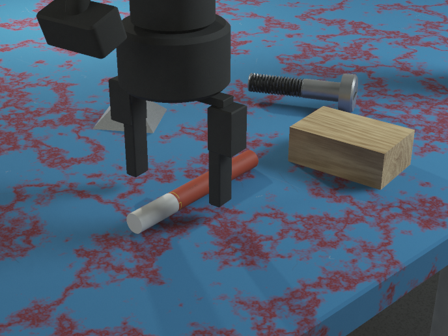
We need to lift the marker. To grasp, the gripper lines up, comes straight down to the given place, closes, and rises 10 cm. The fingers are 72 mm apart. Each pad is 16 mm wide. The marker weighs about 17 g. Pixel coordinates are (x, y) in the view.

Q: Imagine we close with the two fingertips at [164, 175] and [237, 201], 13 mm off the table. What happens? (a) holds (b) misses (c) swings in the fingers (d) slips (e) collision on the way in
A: d
